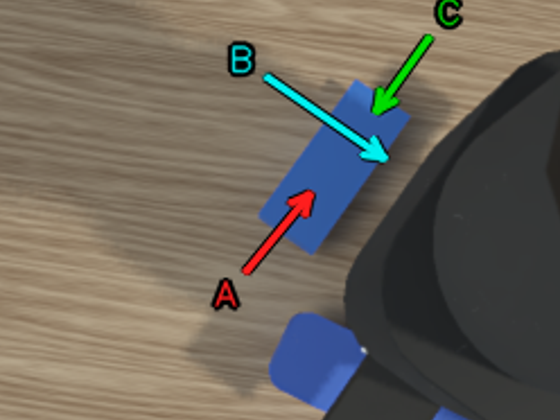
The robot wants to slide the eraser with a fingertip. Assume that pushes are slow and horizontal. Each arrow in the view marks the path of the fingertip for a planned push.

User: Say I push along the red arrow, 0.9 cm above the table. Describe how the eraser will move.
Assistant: It slides along with almost no turn.
